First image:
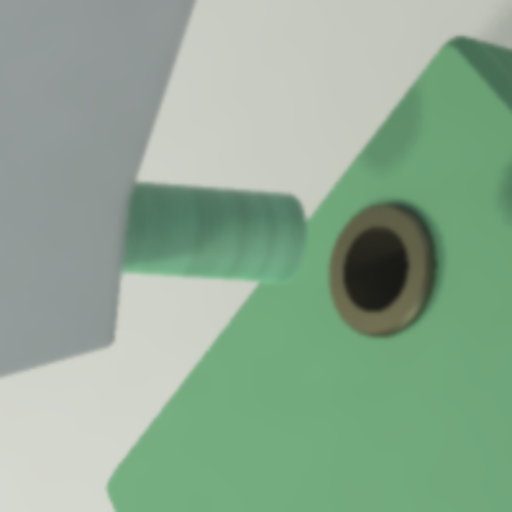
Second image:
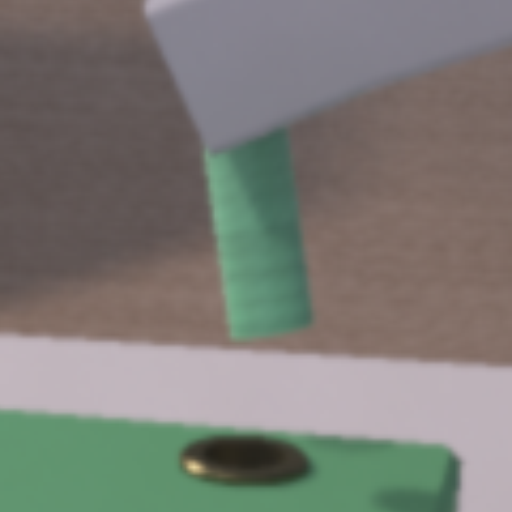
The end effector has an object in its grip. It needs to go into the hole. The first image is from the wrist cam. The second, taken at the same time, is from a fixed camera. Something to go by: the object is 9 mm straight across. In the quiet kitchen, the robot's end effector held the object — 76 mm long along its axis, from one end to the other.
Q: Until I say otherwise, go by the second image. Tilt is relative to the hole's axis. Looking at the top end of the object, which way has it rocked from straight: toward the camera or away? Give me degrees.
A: Away from the camera, 10°
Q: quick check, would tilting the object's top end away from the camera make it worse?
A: yes
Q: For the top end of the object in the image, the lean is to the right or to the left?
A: left
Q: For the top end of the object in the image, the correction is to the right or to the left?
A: right
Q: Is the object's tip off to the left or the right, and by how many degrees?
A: The right, 12°
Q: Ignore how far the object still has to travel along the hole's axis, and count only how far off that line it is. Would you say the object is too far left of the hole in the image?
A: No
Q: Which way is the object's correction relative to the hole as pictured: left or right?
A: Left
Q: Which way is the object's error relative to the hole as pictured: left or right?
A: Right
